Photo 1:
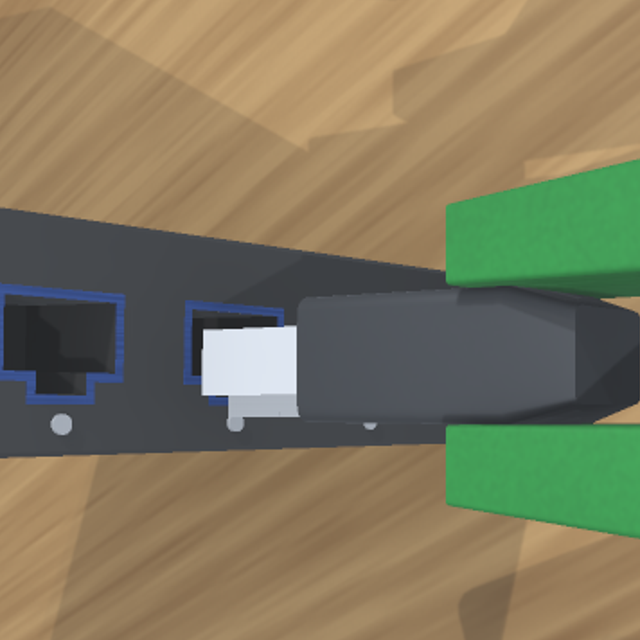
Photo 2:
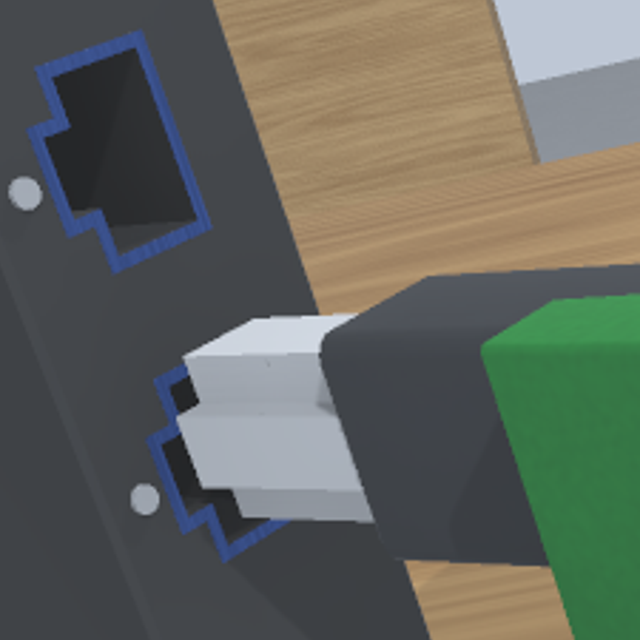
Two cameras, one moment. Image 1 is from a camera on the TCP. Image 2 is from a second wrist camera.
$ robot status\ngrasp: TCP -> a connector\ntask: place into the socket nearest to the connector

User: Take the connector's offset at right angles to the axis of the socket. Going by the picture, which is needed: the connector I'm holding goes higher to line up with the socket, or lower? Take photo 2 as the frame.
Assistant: lower

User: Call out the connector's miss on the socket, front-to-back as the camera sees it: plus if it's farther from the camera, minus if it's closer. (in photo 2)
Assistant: -3 mm
